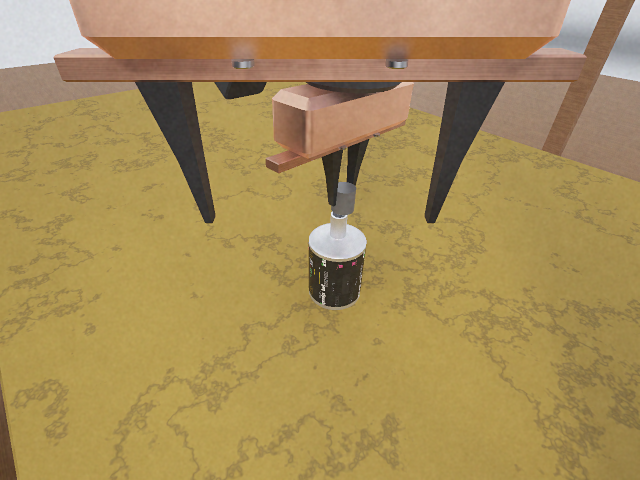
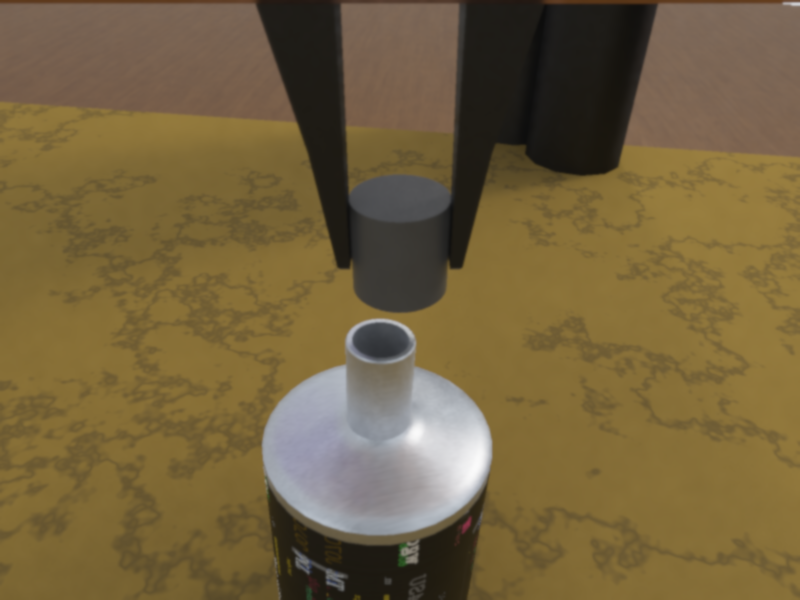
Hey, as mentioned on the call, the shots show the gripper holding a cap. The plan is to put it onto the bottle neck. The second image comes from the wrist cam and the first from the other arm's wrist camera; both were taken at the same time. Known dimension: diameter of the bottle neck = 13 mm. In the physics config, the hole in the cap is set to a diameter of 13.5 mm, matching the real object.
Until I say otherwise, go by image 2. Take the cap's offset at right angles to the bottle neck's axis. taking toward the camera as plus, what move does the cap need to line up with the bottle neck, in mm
+6 mm

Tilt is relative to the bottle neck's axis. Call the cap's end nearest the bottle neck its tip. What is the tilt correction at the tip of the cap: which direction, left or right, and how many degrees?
Left, 2°

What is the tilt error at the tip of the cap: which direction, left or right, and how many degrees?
Right, 2°

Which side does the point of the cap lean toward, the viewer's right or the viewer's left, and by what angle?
The viewer's right, 2°

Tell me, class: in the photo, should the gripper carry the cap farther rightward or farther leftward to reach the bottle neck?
It should carry it farther leftward.

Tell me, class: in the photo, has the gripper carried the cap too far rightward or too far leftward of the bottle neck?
It has carried it too far rightward.
